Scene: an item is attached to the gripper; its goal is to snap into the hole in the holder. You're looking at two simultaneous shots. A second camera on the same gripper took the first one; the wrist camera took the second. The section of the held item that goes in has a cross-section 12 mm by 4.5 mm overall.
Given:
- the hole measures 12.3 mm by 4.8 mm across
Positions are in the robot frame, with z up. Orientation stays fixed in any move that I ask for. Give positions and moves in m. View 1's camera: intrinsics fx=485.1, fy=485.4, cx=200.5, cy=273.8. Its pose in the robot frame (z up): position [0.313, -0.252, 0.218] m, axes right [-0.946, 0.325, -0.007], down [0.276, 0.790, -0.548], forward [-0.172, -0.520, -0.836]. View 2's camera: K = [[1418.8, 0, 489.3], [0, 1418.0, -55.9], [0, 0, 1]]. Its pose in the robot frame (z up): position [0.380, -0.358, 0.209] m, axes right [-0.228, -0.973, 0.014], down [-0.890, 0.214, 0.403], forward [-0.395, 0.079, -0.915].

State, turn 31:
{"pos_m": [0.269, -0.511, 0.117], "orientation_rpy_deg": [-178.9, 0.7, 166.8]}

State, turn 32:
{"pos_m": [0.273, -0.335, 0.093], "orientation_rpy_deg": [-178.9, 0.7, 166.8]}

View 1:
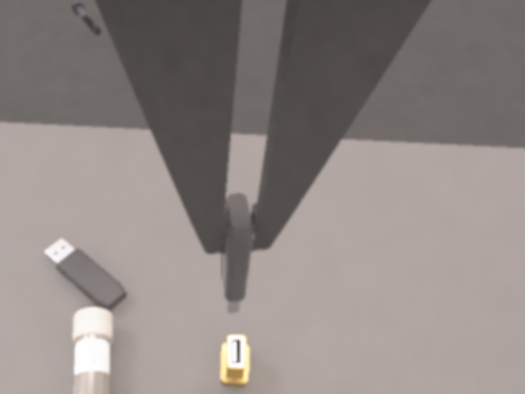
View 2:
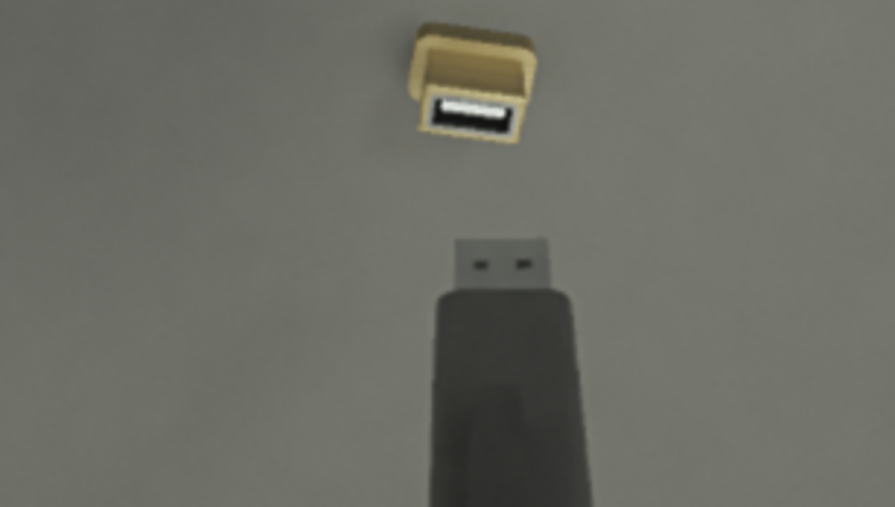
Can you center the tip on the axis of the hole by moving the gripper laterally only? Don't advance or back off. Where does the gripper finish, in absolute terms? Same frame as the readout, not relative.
[0.270, -0.331, 0.093]
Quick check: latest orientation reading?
[-178.9, 0.7, 166.8]
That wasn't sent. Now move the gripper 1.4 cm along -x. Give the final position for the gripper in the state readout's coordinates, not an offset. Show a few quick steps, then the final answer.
Now at [0.273, -0.335, 0.093]
Move by [-0.014, 0.000, 0.000]
x: 0.273 - 0.014 = 0.259
y: -0.335 + 0.000 = -0.335
z: 0.093 + 0.000 = 0.093
Answer: [0.259, -0.335, 0.093]
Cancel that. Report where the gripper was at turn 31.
[0.269, -0.511, 0.117]
